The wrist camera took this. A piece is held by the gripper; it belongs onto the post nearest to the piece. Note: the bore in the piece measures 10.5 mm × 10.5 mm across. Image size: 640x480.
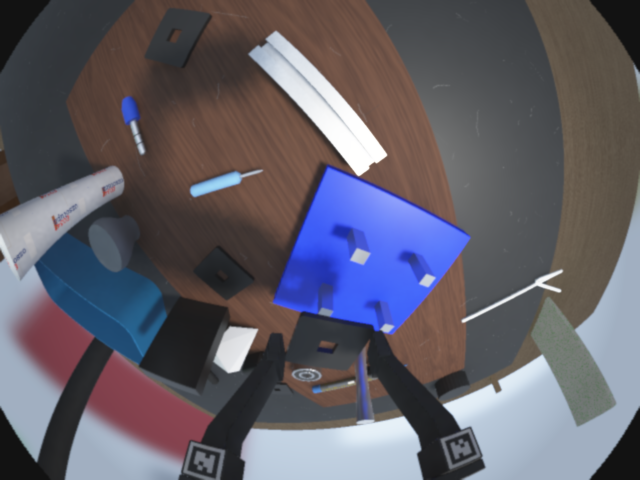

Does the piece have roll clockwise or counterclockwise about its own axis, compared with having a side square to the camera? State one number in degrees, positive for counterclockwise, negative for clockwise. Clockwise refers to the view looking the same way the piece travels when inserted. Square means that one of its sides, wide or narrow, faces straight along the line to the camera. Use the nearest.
-21

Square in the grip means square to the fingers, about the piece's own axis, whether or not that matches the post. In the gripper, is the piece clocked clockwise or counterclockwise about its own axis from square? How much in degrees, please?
Clockwise, 18°
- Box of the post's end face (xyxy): [317, 307, 333, 318]
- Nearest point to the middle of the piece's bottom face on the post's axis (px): (325, 345)

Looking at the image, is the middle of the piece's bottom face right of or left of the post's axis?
Right

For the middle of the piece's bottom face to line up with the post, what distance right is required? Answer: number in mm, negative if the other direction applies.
-1

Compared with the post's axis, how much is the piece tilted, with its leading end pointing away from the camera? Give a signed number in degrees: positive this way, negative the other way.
+6
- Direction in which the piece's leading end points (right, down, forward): [-0.02, -0.40, 0.92]

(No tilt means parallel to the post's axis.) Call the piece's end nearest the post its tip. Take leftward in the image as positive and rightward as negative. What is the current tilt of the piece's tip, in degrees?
3°

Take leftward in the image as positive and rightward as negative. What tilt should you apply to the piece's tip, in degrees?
-3°
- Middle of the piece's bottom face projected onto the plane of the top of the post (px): (327, 309)
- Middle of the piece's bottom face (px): (327, 342)

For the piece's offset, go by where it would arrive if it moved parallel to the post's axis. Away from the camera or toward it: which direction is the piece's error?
Toward the camera.

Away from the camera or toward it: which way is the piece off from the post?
toward

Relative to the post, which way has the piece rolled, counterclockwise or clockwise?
Counterclockwise
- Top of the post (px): (325, 313)
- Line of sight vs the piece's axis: 50°
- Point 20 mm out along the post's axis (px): (325, 336)
